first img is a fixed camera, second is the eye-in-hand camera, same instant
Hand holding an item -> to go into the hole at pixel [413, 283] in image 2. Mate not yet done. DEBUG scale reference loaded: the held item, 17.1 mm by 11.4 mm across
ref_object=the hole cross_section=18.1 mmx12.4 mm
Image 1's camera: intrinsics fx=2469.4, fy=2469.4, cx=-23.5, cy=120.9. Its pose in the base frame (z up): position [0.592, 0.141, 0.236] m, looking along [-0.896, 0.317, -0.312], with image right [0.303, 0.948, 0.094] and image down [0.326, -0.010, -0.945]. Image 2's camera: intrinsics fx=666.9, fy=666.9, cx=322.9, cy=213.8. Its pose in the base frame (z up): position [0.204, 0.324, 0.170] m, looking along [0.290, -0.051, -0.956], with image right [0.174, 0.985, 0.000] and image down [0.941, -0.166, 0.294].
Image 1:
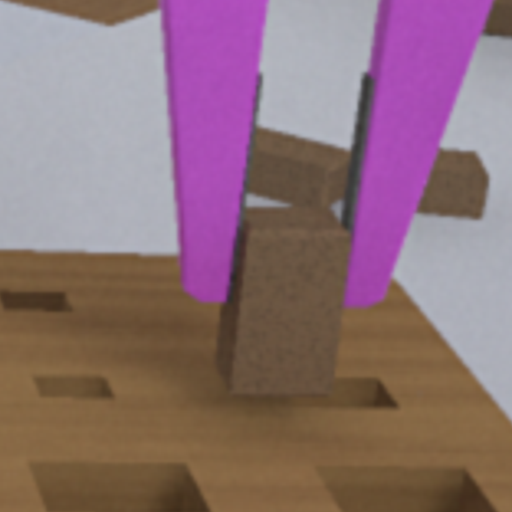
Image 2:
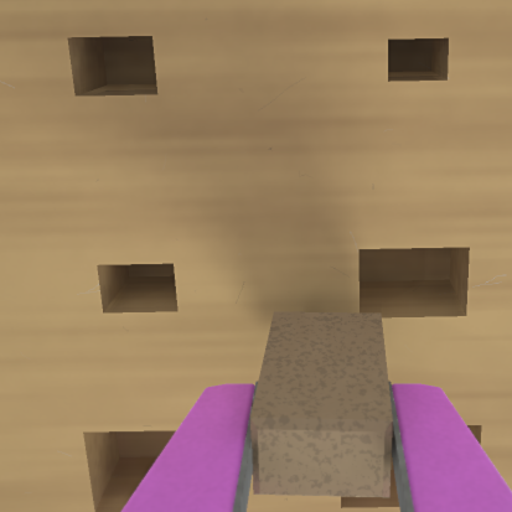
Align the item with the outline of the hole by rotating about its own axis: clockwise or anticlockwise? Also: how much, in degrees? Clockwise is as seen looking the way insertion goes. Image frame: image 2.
Anticlockwise, 1°

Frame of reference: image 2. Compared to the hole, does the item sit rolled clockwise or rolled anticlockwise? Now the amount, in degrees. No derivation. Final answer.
Clockwise, 1°

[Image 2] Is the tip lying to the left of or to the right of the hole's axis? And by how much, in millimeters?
Left, 15.5 mm

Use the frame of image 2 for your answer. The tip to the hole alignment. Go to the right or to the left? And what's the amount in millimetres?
Right, 15.5 mm

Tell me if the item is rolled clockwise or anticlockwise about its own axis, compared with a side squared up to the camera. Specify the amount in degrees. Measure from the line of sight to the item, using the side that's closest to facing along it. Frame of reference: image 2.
Anticlockwise, 3°

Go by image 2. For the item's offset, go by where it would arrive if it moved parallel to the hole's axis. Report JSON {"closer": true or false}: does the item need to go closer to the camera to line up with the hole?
{"closer": true}

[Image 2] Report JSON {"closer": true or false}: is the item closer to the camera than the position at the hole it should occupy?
{"closer": false}

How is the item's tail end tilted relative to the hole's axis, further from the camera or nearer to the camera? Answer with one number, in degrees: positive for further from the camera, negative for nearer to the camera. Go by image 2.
1
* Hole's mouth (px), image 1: (338, 392)
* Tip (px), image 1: (272, 384)
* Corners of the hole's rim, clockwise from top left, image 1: (277, 375), (378, 378), (401, 409), (297, 407)
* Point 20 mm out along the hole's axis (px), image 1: (355, 283)
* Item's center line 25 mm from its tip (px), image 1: (288, 245)
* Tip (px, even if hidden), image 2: (327, 341)
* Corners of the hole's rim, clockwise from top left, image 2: (359, 249), (469, 247), (466, 316), (359, 318)
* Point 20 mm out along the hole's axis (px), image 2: (432, 340)
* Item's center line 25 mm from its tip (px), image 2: (322, 438)
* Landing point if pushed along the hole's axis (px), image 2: (327, 327)
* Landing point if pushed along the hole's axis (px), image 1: (268, 411)

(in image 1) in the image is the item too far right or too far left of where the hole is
too far left
